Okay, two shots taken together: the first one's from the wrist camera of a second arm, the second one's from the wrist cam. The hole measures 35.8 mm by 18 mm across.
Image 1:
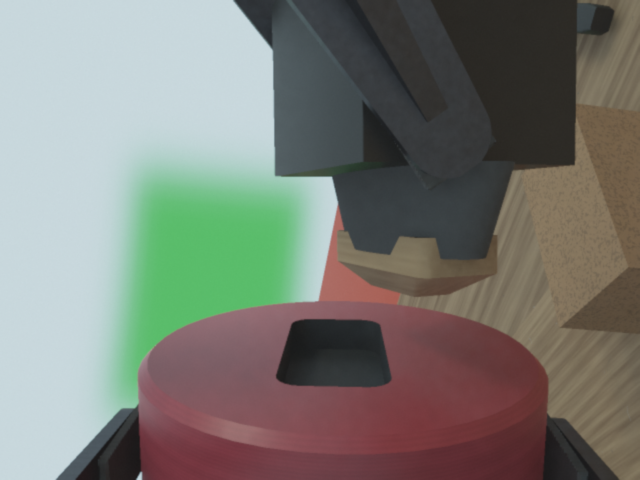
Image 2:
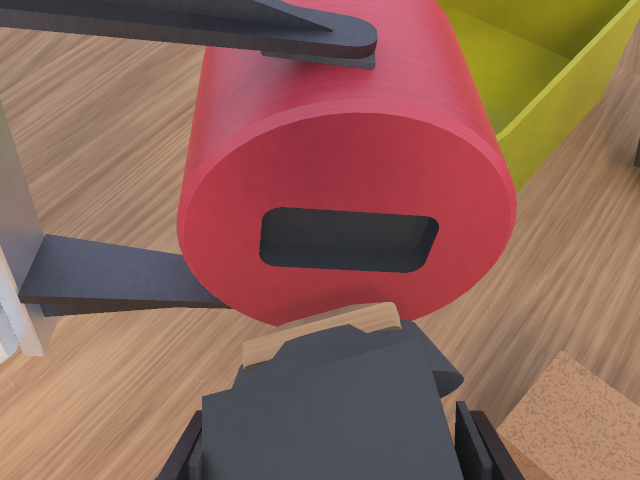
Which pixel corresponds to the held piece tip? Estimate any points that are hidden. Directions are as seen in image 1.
(408, 289)
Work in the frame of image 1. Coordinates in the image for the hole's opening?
(334, 347)
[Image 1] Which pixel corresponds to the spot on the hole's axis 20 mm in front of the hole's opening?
(335, 236)
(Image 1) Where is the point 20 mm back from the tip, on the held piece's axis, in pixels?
(407, 169)
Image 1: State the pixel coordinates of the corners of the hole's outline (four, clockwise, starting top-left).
(293, 318), (379, 319), (393, 387), (272, 385)
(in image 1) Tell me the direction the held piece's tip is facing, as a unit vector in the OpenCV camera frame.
[0.01, 1.00, 0.06]
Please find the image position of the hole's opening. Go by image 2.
(347, 242)
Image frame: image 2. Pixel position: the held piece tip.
(322, 322)
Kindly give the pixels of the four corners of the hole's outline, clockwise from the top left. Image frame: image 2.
(263, 205), (444, 217), (420, 273), (258, 265)
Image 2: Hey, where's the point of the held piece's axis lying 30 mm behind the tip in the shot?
(345, 466)
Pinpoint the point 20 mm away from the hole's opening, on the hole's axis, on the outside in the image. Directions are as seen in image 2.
(355, 323)
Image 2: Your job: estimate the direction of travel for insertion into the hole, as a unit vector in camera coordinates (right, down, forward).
[-0.04, -0.74, 0.67]
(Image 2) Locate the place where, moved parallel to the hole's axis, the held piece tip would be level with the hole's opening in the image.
(319, 278)
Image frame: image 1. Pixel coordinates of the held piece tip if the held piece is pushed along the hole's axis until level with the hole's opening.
(406, 356)
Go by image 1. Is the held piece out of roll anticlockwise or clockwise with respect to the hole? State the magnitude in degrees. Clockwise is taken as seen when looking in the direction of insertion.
Anticlockwise, 24°
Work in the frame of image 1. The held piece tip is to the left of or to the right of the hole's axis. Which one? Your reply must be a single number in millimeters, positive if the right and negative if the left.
12.5
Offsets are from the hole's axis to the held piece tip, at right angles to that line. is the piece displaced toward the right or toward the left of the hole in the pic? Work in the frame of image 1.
toward the right
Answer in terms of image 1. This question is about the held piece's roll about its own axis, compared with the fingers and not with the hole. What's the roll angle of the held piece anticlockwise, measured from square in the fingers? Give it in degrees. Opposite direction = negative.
15
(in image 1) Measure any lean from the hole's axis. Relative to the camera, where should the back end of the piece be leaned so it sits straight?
Toward the camera
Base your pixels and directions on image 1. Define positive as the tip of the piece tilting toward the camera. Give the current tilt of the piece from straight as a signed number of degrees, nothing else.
5
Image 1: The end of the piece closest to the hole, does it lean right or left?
It leans right.
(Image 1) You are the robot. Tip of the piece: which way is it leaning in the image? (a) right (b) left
a
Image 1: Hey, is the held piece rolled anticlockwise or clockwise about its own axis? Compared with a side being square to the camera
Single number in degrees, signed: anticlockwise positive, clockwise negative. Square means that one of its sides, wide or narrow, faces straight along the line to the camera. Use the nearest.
30
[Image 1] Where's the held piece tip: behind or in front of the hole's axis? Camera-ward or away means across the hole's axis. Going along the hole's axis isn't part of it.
In front
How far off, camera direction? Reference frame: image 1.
3.6 mm too close to the camera.
